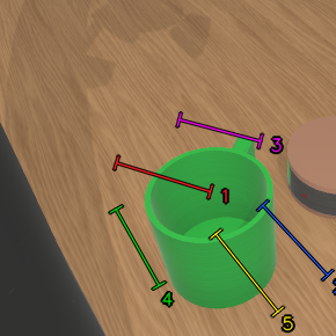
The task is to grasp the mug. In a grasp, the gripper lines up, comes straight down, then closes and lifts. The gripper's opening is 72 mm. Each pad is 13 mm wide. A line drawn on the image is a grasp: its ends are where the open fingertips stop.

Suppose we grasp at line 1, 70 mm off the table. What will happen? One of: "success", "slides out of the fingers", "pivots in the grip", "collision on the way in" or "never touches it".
success
